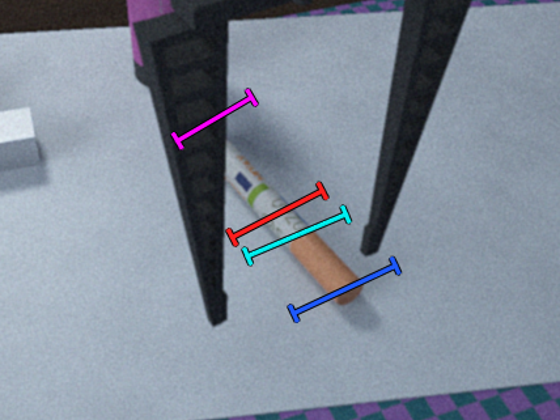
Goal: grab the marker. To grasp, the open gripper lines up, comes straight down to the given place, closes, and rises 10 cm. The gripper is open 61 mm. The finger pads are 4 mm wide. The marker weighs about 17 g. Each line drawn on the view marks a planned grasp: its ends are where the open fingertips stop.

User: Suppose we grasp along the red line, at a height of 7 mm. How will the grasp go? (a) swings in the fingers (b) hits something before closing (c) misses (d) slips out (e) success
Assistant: e
